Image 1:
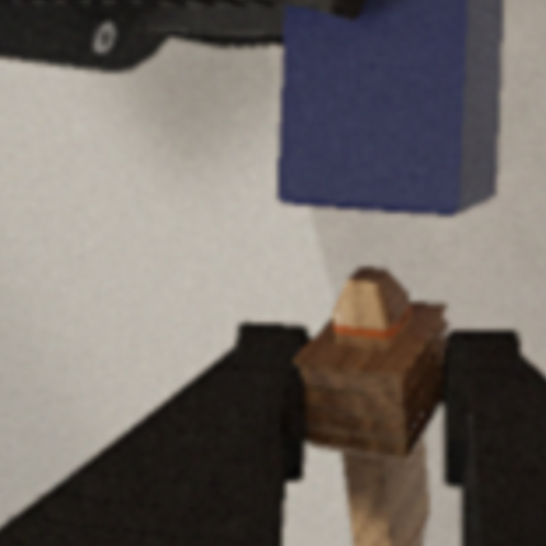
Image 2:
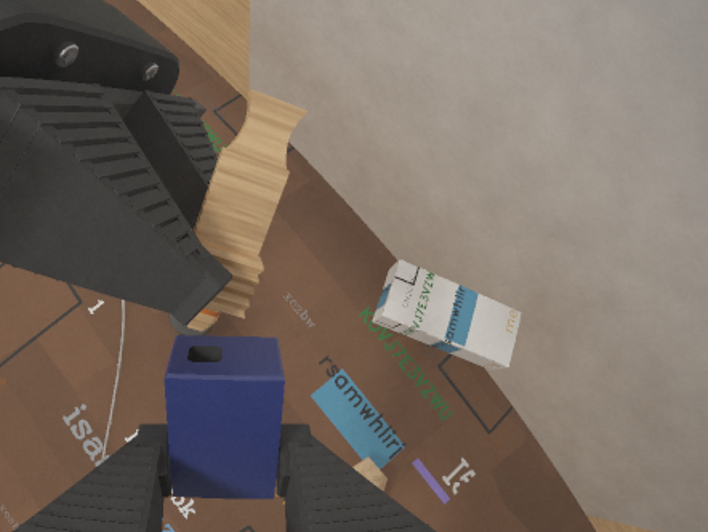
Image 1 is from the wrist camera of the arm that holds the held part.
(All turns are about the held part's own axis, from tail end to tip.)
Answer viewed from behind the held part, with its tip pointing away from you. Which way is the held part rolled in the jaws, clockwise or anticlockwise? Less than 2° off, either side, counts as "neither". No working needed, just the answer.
anticlockwise
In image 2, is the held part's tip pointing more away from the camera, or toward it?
away
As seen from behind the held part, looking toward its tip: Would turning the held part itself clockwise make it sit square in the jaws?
yes
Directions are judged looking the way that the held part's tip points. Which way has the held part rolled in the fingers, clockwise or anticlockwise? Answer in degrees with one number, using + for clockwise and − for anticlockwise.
-20
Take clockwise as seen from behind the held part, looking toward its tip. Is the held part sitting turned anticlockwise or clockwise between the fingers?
anticlockwise
